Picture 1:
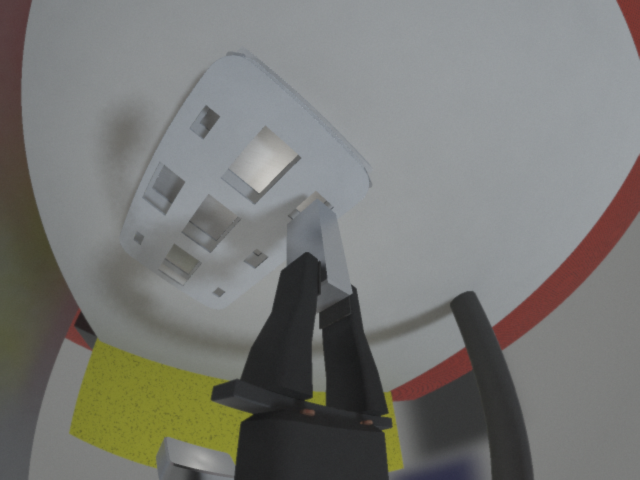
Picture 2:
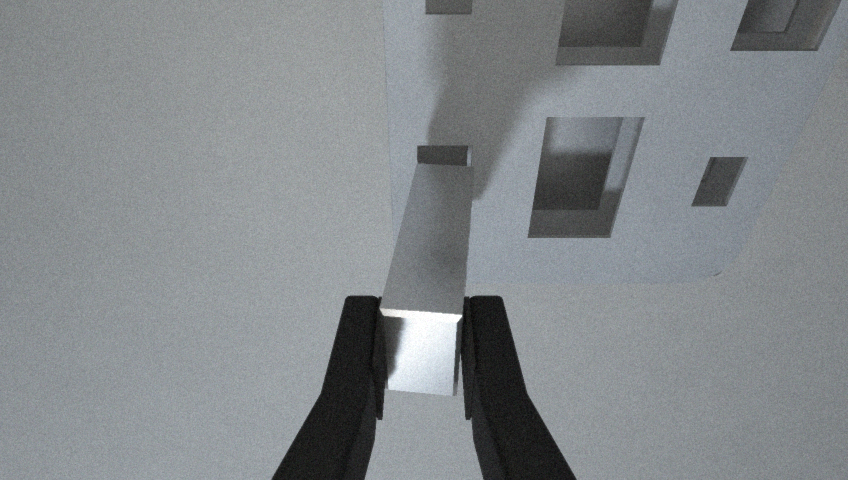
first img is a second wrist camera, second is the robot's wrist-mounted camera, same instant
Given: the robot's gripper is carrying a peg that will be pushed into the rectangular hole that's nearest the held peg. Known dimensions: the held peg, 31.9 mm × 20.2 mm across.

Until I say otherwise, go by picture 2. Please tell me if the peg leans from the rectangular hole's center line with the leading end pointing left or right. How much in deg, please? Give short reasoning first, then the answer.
Leading end at (444, 201)
50 mm back along its center line: (430, 294)
If it were straight, that would be at (450, 296)
The difference has a component of 19.9 px left
At about 3.39 px/mm, that's 19.9 / 3.39 = 5.9 mm
Its rear end leans asin(5.9 / 50) = 7° that way, so its leading end points right
Final answer: 7° right
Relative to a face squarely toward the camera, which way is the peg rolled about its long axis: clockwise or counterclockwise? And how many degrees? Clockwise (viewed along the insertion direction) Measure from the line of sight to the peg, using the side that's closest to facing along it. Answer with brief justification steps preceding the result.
Across its leading end, its midline runs from (420, 199) to (468, 202)
Square to the camera, that would run from (421, 197) to (468, 204)
So it's rolled about 6° counterclockwise
Final answer: 6° counterclockwise
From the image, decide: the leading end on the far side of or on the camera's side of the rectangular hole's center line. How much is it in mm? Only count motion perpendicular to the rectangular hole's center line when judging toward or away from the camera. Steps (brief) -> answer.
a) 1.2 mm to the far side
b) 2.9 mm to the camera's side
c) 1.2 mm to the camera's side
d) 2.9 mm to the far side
Picture 2: leading end at (444, 201), rectangular hole at (443, 182)
Picture 1: leading end at (311, 218), rectangular hole at (310, 211)
Let g be the gap along the axis, d the offset away from picture 2's camera, and s the offset to the right in picture 2
s ≈ 0.0 mm
In picture 2 it looks 6.8 mm out along the axis: 0.53 g + 0.85 d = 6.8
In picture 1 it looks 4.9 mm out along the axis: 0.52 g - 0.67 d - 0.53 s = 4.9
Solving: g = 10.9 mm, d = 1.2 mm
Final answer: a
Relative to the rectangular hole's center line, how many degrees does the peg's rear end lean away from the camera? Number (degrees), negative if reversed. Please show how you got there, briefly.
If it were straight, the peg would be seen about 34° from end-on
It's seen about 34° from end-on
Its rear end leans 34 - 34 = 0°
Final answer: 0
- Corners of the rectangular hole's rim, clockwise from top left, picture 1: (287, 215), (315, 190), (334, 207), (305, 230)
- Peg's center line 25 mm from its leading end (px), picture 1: (313, 240)
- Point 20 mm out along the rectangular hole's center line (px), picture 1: (309, 225)
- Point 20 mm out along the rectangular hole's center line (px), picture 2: (445, 212)
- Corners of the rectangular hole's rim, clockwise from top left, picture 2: (417, 145), (472, 145), (468, 216), (417, 216)
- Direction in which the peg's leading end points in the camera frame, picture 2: [0.12, -0.61, 0.78]
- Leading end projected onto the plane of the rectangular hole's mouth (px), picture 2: (443, 185)
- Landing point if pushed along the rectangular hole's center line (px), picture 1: (311, 210)
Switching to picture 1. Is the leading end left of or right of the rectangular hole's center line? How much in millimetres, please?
0.7 mm right
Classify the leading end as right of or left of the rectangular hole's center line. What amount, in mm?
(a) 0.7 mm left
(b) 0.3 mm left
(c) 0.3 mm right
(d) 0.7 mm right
d
